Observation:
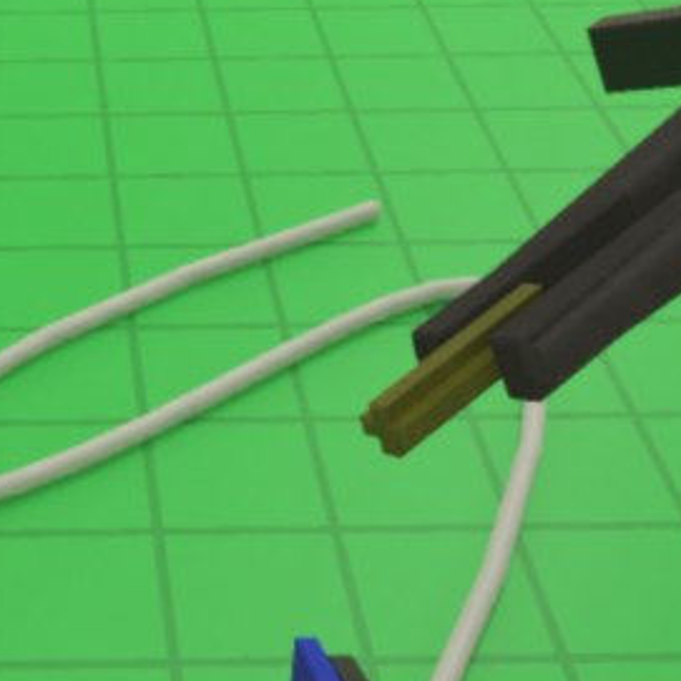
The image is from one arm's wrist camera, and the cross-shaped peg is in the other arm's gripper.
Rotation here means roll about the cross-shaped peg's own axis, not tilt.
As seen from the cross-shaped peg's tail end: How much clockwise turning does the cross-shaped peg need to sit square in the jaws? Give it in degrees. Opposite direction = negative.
6
